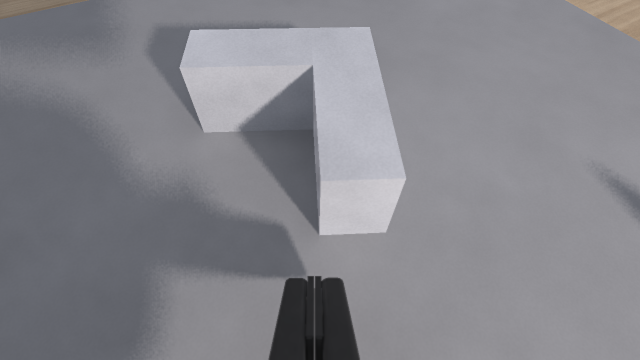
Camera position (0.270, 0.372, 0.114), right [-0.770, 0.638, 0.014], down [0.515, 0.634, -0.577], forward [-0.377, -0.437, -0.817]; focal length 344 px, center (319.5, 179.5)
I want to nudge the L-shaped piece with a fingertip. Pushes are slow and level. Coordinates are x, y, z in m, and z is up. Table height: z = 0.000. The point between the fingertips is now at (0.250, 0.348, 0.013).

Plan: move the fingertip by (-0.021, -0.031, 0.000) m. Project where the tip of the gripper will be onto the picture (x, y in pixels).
(305, 186)

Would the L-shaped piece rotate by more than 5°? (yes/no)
no
